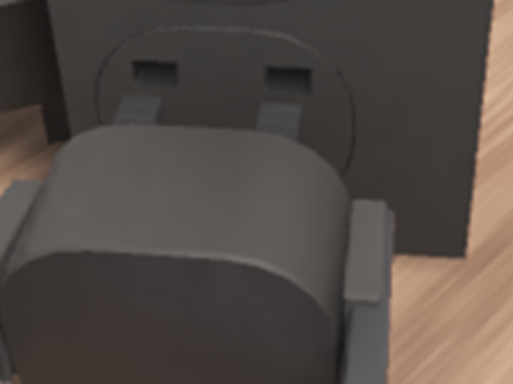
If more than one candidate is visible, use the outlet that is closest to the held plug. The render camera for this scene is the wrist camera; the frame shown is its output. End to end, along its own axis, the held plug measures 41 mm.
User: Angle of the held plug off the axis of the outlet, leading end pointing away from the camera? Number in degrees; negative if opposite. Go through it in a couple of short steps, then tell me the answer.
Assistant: Leading end at (216, 153)
30 mm back along its center line: (182, 291)
If it were straight, that would be at (182, 291)
The difference has a component of 0.0 px away from the camera
At about 4.77 px/mm, that's 0.0 / 4.77 = 0.0 mm
Its tail end leans asin(0.0 / 30) = 0° that way
Answer: 0
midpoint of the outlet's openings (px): (224, 122)
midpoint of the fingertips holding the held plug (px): (198, 243)
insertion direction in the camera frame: [0.12, -0.59, 0.80]
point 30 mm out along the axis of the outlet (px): (193, 249)
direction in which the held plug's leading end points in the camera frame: [0.12, -0.59, 0.80]
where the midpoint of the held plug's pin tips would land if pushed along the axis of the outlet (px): (224, 122)
